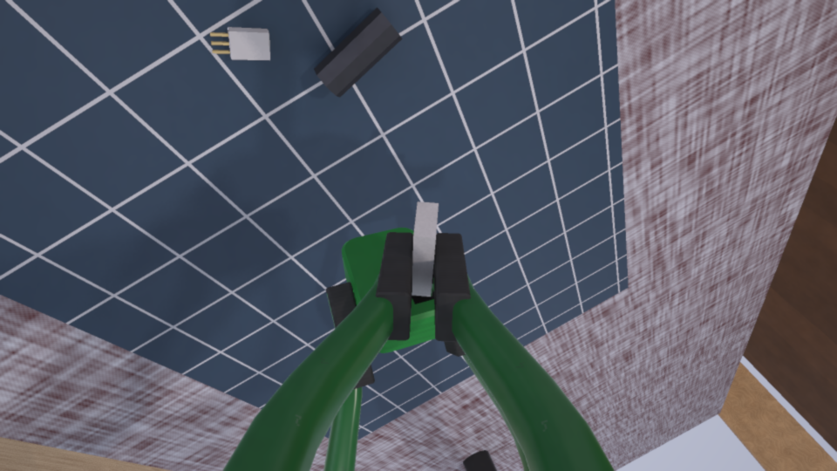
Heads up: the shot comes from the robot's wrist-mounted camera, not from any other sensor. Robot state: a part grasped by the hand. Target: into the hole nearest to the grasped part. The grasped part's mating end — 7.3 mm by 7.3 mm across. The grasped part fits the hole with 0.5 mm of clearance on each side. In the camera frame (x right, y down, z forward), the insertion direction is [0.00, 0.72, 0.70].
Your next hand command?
Tilt the part's tail end 7 degrees away from the camera, pivoting on its tip. Roll it 24 degrees counterclockwise, as seen from its tail end. Then push it straight in.
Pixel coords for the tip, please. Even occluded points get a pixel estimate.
[422, 288]
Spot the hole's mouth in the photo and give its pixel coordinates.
[422, 292]
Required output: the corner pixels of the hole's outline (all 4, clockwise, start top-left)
[407, 287], [429, 281], [437, 298], [414, 304]
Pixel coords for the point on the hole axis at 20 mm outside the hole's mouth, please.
[422, 254]
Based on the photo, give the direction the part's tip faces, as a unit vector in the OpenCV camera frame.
[-0.03, 0.63, 0.78]
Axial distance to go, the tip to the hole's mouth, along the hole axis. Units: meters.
0.0021 m
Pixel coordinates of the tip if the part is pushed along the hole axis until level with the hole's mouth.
[422, 292]
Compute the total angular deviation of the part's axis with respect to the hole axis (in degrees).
7 degrees
